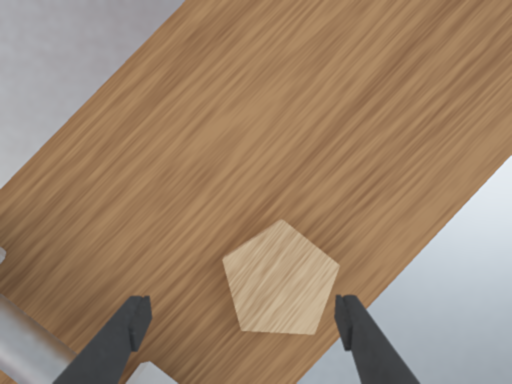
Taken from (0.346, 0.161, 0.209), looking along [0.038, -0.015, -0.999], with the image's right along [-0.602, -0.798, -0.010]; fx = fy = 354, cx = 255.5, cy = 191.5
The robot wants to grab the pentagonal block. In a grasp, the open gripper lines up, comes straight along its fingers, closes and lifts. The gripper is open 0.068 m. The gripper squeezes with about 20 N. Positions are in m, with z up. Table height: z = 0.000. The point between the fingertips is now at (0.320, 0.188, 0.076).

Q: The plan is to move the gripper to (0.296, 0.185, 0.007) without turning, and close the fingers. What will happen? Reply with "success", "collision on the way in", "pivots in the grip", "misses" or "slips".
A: success

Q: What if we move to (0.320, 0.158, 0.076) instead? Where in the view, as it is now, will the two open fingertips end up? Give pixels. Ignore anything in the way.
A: (216, 257) and (399, 256)

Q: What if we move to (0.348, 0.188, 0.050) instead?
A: (133, 240) and (285, 240)

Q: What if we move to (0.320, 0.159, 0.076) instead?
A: (214, 258) and (397, 257)

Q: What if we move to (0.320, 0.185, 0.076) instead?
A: (159, 300) and (342, 299)

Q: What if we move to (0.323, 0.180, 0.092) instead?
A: (152, 297) and (361, 297)
